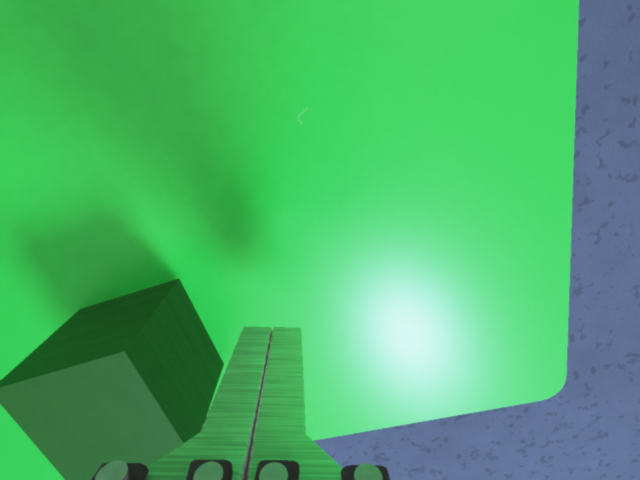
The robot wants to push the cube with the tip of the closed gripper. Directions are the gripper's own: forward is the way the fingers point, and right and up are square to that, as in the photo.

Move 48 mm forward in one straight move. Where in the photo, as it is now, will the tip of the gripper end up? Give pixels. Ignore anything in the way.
[285, 282]

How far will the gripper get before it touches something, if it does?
About 36 mm

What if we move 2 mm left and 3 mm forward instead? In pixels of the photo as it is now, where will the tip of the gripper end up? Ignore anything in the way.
[268, 354]
